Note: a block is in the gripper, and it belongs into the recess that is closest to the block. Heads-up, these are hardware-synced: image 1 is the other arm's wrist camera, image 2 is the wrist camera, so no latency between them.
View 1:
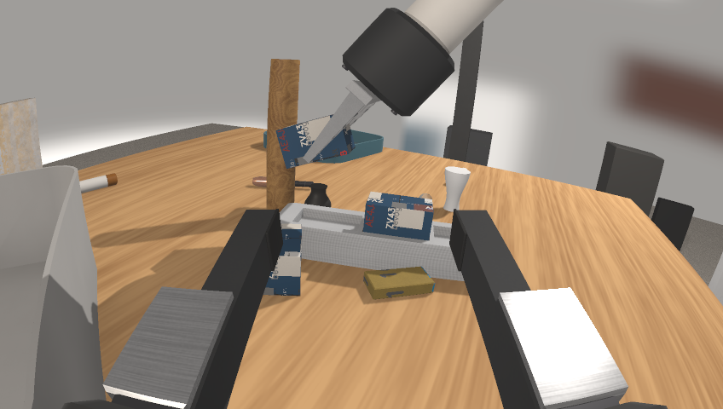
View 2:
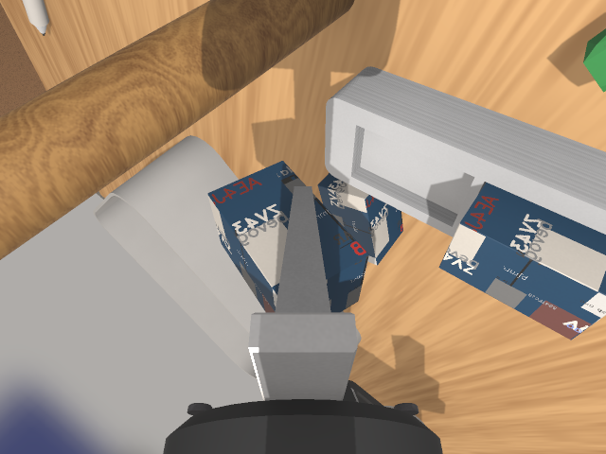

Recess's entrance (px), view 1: (328, 218)
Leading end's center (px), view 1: (321, 157)
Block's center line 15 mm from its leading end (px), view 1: (316, 137)
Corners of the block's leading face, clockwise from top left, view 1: (286, 169), (298, 161), (355, 147), (349, 154)
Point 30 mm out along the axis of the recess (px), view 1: (330, 179)
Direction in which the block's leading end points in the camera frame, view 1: [0.24, 0.93, 0.26]
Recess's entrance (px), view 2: (404, 176)
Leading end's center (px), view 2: (320, 229)
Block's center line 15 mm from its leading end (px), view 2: (282, 249)
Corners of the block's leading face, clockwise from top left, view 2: (283, 160), (369, 254), (359, 300), (285, 212)
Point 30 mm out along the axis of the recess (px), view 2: (363, 226)
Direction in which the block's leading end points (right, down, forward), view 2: [0.84, -0.43, 0.34]
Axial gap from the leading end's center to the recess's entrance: 43.5 mm
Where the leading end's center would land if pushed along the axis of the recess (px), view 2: (386, 155)
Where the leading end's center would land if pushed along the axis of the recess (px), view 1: (318, 214)
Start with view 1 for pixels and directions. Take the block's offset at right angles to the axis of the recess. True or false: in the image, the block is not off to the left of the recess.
False
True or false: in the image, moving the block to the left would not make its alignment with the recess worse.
False
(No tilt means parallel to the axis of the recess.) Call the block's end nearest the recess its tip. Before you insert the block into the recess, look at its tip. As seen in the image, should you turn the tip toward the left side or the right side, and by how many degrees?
The left side, 19 degrees
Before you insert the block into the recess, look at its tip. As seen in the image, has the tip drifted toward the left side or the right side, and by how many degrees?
The right side, 19 degrees
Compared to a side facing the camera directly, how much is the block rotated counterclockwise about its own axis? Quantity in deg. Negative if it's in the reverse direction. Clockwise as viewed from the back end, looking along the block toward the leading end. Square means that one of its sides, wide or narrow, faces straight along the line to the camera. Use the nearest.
-17
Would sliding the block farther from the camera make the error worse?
Yes
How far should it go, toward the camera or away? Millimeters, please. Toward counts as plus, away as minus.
+7.9 mm
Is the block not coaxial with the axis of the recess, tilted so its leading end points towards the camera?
Yes
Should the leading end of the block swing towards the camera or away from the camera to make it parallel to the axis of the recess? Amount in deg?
7° away
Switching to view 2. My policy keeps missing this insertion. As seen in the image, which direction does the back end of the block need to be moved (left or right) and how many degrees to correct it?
Right, 19 degrees
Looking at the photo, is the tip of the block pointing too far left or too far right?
It's pointing too far right.
